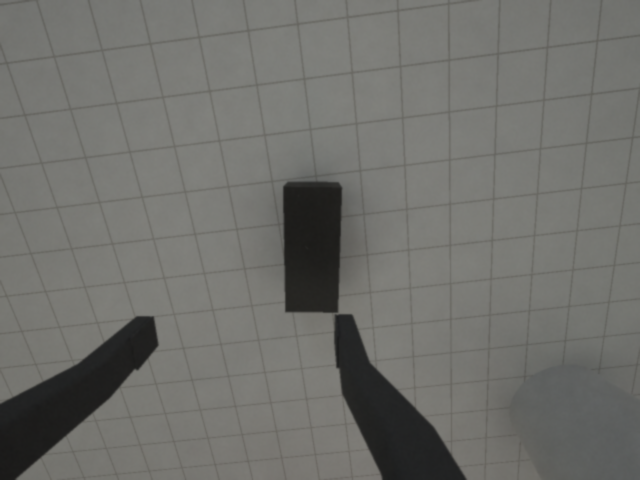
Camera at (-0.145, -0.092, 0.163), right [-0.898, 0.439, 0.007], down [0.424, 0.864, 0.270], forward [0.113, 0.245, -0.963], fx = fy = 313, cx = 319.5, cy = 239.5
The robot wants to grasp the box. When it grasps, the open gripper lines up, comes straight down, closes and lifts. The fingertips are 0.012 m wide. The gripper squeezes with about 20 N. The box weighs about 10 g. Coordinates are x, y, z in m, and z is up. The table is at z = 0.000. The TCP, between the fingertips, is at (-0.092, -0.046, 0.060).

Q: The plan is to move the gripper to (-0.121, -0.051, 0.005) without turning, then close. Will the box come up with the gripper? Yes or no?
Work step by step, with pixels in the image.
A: Open fingertips: (248, 245) and (373, 244)
Their height above the table: 0.005 m
Way in: clear.
The fingers overlap it by 0.021 m from their tips.
Width at the pads: 0.025 m
Once gripped, the pads press on it head-on.
Weight: about 10 g
Center of mass: (312, 245), 0.002 m horizontally from the middle of where it's gripped
The pads can hold that.
Answer: Yes

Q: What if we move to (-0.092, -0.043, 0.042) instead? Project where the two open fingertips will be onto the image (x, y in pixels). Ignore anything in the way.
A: (182, 315) and (335, 313)

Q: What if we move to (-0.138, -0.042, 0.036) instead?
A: (279, 267) and (432, 266)

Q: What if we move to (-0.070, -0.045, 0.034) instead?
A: (145, 321) and (288, 319)

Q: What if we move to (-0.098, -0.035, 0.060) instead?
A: (185, 348) and (359, 346)

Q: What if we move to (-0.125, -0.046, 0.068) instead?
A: (225, 305) and (421, 303)

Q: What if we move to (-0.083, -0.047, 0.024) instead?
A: (176, 297) and (311, 296)

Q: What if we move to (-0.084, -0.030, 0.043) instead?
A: (181, 346) and (331, 345)
